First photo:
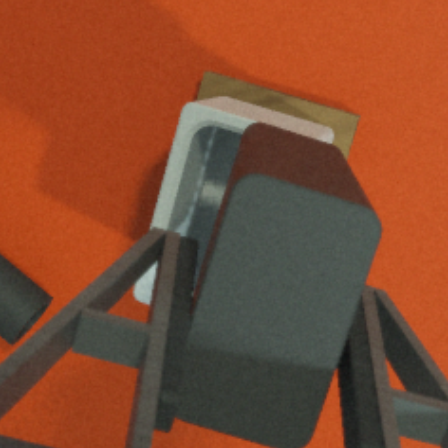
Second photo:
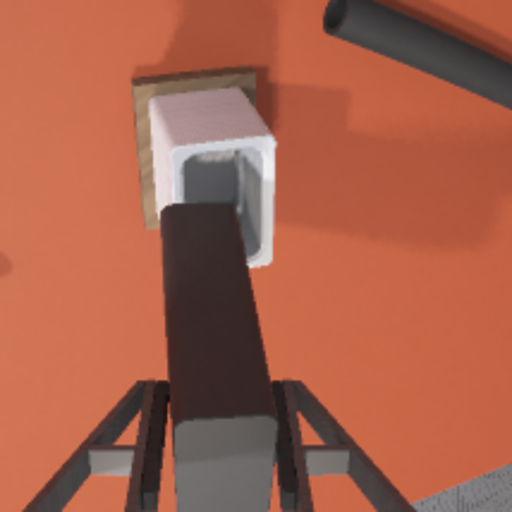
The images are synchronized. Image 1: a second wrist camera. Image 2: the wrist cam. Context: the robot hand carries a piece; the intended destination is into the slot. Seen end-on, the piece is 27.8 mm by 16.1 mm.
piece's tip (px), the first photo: (270, 218)
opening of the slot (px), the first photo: (223, 222)
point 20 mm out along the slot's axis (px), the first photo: (198, 241)
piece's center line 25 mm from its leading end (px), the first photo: (271, 250)
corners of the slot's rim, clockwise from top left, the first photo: (195, 120), (299, 152), (250, 321), (149, 289)
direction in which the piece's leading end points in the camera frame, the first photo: [0.00, -0.19, 0.98]
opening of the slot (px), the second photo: (225, 210)
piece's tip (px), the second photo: (198, 256)
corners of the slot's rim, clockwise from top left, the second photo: (183, 158), (264, 147), (262, 257), (189, 269)
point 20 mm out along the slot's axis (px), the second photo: (248, 260)
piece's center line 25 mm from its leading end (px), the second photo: (207, 332)
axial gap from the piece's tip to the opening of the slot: 10 mm
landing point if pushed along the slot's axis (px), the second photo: (189, 232)
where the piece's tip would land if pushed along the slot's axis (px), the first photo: (279, 210)

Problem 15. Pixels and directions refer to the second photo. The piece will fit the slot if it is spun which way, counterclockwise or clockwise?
counterclockwise

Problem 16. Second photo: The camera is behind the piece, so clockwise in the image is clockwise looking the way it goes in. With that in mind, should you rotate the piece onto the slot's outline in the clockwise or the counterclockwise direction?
Rotate it in the counterclockwise direction.

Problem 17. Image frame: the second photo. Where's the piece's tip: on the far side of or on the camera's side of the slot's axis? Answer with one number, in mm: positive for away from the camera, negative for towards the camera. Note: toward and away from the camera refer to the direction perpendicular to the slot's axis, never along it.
2

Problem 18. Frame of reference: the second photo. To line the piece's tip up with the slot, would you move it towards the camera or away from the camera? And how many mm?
2 mm towards

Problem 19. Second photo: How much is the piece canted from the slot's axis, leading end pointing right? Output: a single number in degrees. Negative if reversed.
8

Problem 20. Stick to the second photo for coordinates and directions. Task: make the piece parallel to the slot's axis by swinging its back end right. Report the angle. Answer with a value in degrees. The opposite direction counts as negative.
8

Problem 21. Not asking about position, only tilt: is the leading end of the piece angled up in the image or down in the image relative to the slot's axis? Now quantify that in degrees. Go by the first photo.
2° up

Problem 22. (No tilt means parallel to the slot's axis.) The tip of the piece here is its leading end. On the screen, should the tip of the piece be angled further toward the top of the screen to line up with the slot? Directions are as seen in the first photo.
No
